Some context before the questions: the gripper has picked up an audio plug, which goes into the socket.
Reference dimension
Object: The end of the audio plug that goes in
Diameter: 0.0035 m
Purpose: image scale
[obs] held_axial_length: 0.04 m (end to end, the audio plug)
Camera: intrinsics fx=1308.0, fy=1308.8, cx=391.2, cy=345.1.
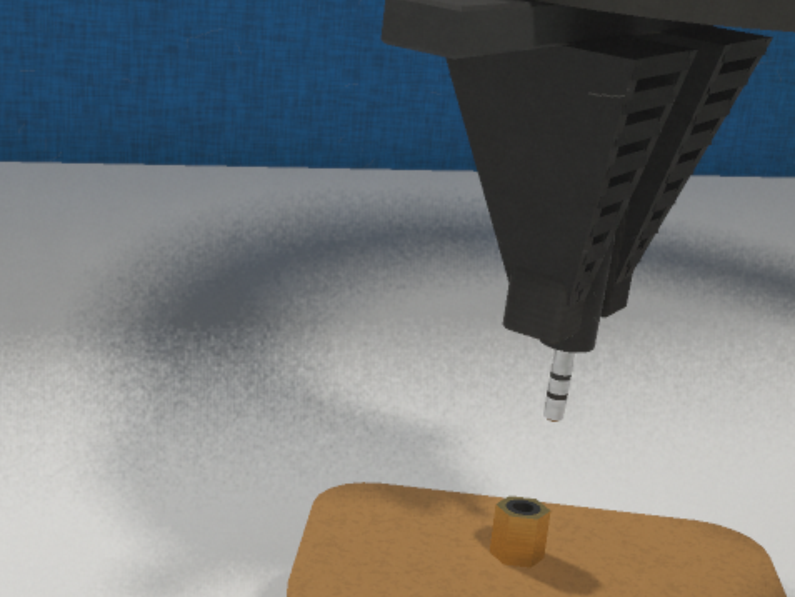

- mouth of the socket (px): x=523, y=507
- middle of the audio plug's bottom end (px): x=552, y=418
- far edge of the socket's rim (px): x=523, y=502
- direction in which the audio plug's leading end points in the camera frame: [-0.12, 0.93, 0.36]
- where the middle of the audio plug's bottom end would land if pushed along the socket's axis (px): x=539, y=514
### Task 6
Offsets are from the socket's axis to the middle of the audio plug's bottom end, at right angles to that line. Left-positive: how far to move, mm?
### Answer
2.9 mm
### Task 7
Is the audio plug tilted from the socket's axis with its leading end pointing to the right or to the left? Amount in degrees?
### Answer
left, 2 degrees
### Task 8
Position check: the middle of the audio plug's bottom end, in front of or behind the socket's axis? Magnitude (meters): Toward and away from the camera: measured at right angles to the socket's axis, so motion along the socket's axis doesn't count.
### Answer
in front, 0.0018 m
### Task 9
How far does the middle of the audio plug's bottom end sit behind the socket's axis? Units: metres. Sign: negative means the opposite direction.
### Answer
-0.0018
